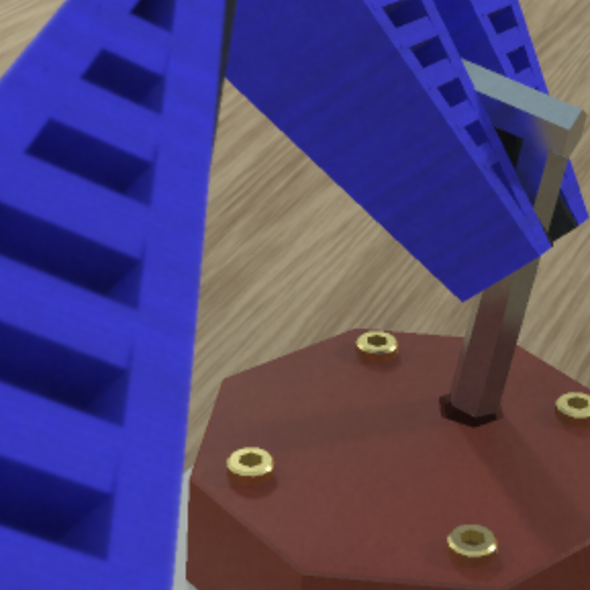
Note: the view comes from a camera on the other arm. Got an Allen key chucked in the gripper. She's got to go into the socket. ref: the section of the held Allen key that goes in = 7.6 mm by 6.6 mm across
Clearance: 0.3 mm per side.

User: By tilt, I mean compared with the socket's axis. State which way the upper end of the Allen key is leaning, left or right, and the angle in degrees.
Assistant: Right, 9 degrees
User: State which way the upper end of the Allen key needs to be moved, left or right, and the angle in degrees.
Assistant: Left, 9 degrees
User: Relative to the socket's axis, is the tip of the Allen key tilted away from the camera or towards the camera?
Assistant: away
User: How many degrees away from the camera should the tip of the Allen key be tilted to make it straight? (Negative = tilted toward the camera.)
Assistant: -4°
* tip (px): (473, 403)
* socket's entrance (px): (470, 407)
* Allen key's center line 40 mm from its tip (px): (540, 155)
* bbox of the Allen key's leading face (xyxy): [452, 389, 493, 417]
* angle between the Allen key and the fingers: 53°
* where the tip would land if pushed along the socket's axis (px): (472, 407)
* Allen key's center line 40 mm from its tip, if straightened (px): (493, 140)
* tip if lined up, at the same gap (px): (471, 402)
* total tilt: 10°
